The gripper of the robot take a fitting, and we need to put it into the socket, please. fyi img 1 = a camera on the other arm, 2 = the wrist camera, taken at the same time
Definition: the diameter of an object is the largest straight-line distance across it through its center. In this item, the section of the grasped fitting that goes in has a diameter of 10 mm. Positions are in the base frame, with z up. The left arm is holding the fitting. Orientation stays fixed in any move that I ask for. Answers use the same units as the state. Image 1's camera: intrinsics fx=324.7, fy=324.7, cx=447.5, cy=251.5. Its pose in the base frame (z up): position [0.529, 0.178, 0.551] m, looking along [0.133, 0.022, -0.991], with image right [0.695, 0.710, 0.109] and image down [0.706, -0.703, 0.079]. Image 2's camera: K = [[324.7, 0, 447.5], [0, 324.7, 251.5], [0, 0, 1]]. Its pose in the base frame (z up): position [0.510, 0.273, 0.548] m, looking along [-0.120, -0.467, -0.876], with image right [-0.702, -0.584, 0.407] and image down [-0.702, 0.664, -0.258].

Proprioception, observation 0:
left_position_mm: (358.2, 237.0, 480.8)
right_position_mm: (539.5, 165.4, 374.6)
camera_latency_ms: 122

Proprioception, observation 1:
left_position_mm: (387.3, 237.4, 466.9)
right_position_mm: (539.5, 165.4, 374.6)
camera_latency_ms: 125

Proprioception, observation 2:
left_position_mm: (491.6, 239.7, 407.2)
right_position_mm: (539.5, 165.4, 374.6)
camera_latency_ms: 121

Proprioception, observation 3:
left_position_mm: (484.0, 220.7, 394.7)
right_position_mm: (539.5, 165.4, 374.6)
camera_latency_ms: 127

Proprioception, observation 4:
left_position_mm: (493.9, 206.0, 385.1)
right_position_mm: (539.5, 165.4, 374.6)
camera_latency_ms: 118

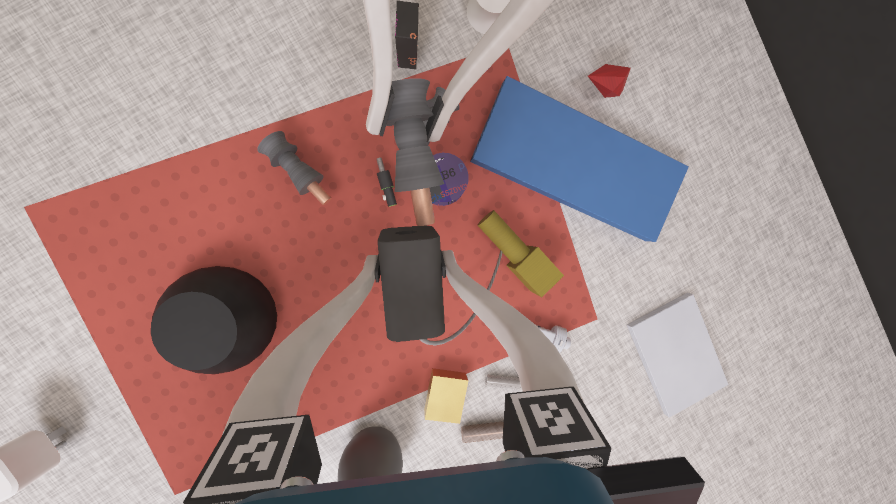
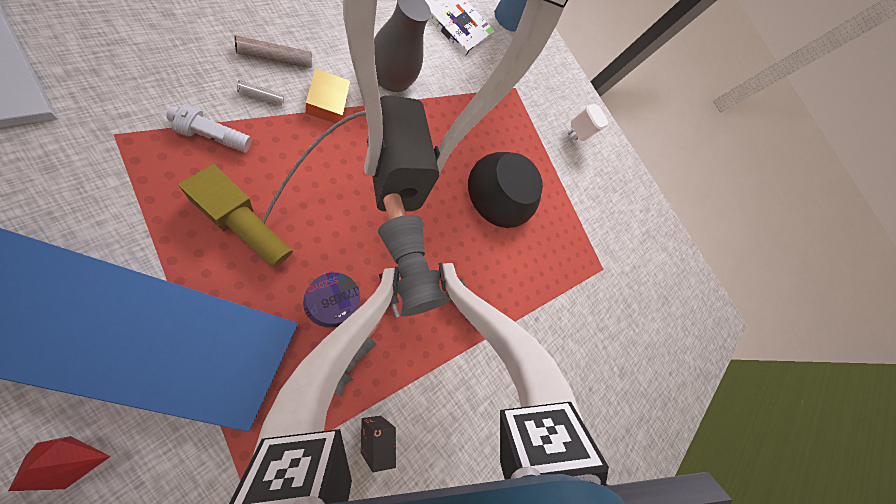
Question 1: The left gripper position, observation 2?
(491.6, 239.7, 407.2)

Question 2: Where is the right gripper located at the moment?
(539.5, 165.4, 374.6)

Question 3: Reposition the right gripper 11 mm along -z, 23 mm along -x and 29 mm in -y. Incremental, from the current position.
(-23.0, -29.0, -11.0)
